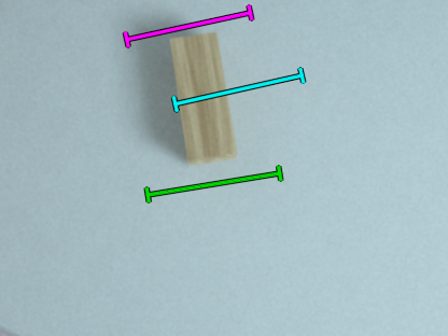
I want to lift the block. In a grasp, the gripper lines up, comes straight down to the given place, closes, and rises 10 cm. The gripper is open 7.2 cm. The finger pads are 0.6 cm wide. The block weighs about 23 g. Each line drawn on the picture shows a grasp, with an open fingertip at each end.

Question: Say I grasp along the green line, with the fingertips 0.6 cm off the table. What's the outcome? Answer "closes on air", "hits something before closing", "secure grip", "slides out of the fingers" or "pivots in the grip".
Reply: closes on air
